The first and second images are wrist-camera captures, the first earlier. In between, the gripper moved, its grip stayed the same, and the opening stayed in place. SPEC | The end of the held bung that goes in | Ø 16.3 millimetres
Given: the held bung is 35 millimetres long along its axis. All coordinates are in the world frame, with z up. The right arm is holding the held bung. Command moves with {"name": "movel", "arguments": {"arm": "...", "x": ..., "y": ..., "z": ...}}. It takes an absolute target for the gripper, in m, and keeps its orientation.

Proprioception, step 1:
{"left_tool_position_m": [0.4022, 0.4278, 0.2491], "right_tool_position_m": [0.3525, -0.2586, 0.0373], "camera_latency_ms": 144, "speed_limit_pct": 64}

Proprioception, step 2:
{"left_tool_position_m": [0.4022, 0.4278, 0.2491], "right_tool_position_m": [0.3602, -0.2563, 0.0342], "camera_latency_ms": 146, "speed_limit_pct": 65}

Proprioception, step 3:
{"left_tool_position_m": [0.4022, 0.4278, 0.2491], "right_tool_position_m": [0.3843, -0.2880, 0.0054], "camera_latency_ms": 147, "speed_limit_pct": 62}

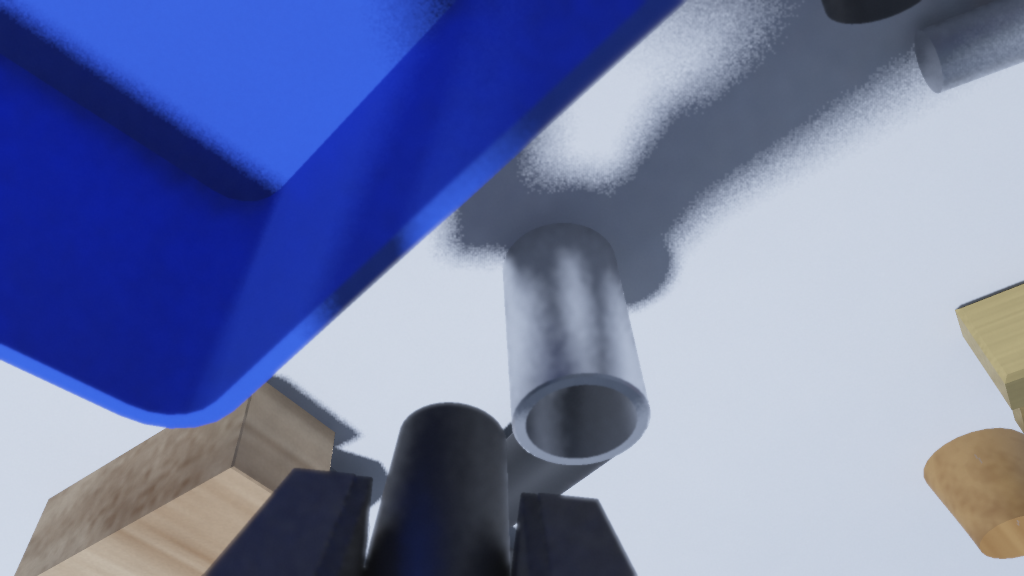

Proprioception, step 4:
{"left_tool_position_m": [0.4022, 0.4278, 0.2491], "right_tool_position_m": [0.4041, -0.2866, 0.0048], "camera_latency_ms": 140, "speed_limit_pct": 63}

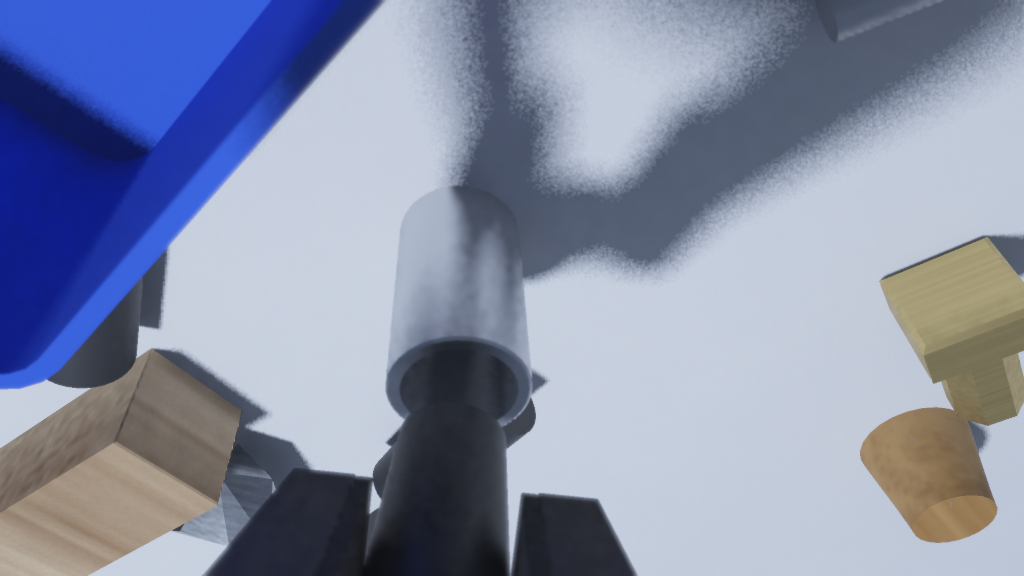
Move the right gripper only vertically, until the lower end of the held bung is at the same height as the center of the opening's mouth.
{"name": "movel", "arguments": {"arm": "right", "x": 0.4041, "y": -0.2866, "z": -0.0044}}
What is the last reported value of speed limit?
63%
